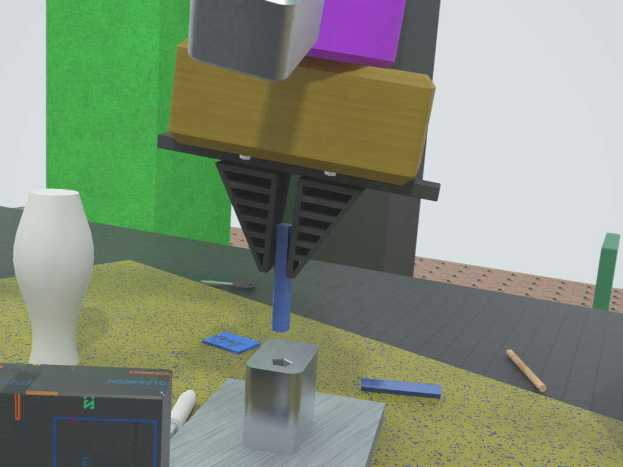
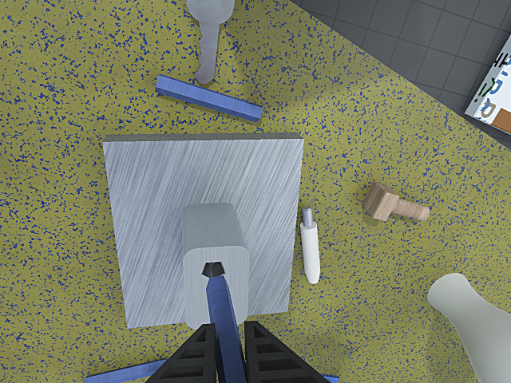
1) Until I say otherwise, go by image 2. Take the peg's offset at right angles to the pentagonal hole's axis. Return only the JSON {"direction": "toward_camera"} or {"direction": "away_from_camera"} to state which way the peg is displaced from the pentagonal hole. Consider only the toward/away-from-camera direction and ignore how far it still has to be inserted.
{"direction": "toward_camera"}
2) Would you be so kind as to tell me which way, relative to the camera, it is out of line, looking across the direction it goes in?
Toward the camera
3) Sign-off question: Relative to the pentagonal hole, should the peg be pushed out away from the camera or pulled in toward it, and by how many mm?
Out away from the camera, 7.2 mm
